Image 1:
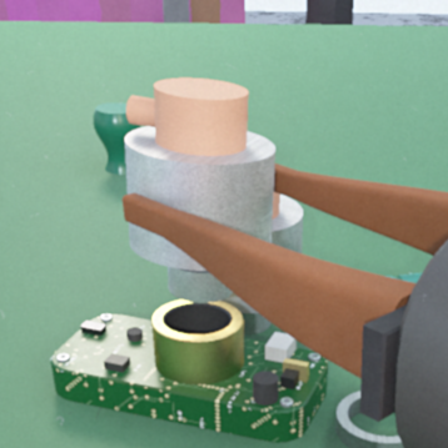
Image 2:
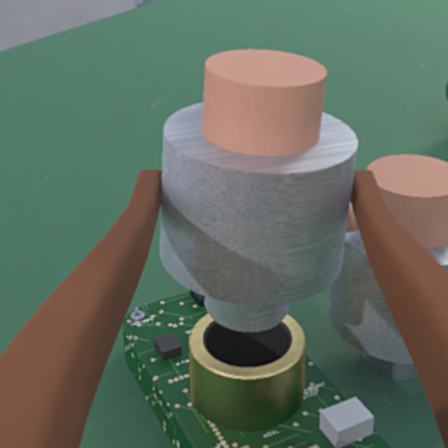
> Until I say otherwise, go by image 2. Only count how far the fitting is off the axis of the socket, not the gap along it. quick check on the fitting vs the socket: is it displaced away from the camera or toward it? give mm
toward the camera, 2.7 mm
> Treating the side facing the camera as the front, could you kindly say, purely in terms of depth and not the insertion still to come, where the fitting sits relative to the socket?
In front of it
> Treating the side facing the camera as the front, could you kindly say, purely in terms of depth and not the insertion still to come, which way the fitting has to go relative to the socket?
Toward the back
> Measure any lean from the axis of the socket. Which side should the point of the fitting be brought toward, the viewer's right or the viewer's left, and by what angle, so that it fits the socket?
The viewer's right, 4°
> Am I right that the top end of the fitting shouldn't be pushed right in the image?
Yes
